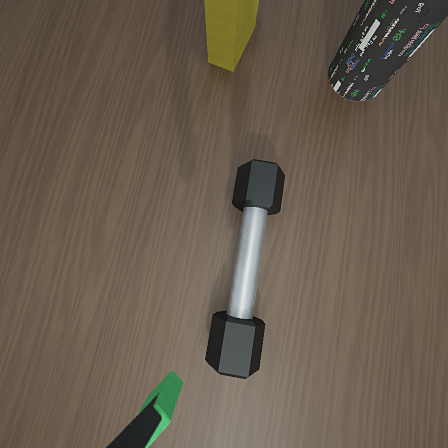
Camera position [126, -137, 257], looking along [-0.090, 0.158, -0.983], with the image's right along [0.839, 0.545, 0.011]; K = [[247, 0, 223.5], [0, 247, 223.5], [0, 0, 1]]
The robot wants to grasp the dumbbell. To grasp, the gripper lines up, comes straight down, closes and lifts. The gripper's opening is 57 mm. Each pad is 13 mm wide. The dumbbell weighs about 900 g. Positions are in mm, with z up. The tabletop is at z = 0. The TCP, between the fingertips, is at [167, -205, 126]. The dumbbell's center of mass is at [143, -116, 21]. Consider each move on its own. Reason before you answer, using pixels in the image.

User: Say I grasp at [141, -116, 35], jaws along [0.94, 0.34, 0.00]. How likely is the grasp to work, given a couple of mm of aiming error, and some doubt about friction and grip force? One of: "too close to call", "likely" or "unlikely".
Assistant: Open fingertips: [216, 251] and [278, 265]
Their height above the table: 35 mm
Way in: clear.
Between the pads: nothing. They close 2 mm short of it.
Answer: unlikely

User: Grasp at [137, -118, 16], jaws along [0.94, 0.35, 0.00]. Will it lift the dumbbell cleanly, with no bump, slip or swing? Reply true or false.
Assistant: Open fingertips: [212, 252] and [270, 265]
Their height above the table: 16 mm
Way in: clear.
The fingers overlap it by 17 mm from their tips.
Width at the pads: 24 mm
Once gripped, the pads press on it head-on.
Weight: about 900 g
Center of mass: [247, 261], 1 mm horizontally from the middle of where it's gripped
The pads can hold that.
Answer: true

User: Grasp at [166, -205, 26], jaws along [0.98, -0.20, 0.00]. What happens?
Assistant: Open fingertips: [193, 337] and [239, 387]
Their height above the table: 26 mm
Way in: clear.
The fingers overlap it by 16 mm from their tips.
They meet a corner or a slope.
That's too steep for friction to hold.
Answer: It slips out as the fingers close.

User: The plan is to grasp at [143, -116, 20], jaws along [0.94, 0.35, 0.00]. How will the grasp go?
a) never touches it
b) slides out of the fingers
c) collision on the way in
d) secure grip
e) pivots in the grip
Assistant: Open fingertips: [218, 254] and [277, 267]
Their height above the table: 20 mm
Way in: clear.
The fingers overlap it by 13 mm from their tips.
Width at the pads: 24 mm
Once gripped, the pads press on it head-on.
Weight: about 900 g
Center of mass: [247, 261], 1 mm horizontally from the middle of where it's gripped
The pads can hold that.
Answer: d
